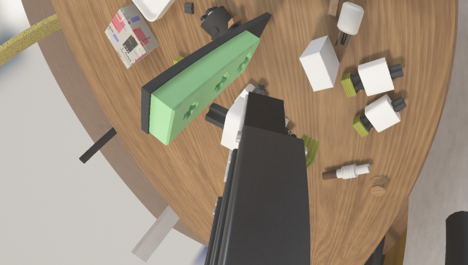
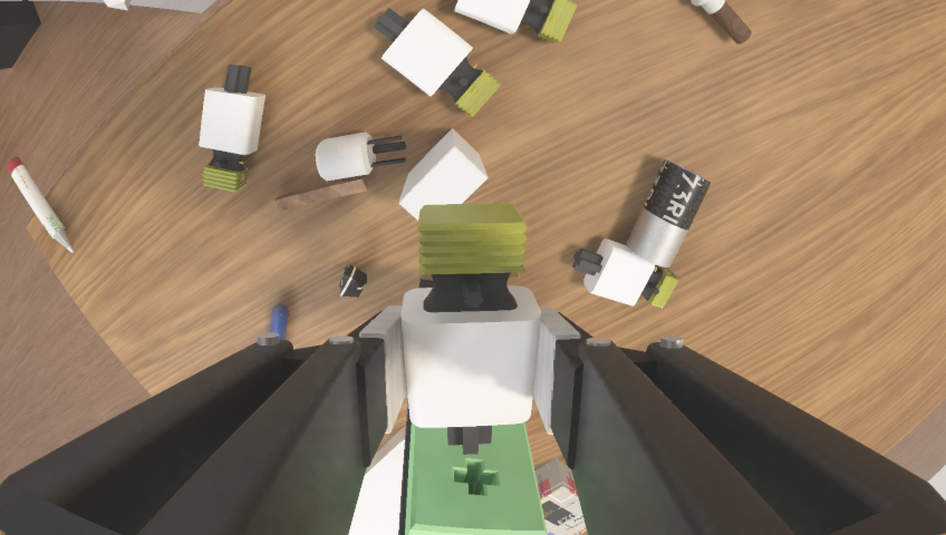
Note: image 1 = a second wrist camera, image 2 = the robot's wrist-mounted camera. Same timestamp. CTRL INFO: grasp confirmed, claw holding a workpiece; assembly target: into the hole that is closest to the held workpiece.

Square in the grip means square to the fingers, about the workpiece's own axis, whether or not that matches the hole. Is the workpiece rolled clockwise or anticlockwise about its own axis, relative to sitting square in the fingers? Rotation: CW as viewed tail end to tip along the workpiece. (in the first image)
Anticlockwise
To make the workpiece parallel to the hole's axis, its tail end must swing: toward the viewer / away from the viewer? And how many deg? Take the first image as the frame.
8° away
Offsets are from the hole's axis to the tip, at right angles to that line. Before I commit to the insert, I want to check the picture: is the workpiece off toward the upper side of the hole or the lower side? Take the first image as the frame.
It's off toward the upper side in the picture.
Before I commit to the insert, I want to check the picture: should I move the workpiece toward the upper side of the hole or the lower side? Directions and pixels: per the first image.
Move it toward the lower side in the picture.
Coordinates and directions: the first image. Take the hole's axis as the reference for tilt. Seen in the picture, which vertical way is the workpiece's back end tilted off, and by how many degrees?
Up, 9°
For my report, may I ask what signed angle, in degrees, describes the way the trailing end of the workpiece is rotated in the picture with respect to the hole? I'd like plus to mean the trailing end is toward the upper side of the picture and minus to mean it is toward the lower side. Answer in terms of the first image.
+9°
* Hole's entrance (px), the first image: (190, 110)
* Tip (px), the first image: (210, 111)
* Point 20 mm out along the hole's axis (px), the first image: (213, 127)
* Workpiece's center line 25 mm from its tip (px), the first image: (243, 127)
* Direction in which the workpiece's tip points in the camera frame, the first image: [-0.88, -0.45, 0.18]
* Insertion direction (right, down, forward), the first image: [-0.81, -0.59, 0.05]
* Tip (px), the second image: (469, 439)
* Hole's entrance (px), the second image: (475, 476)
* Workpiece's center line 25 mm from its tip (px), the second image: (469, 378)
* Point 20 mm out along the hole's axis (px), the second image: (490, 436)
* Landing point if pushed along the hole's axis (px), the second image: (461, 461)
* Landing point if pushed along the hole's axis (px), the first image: (197, 101)
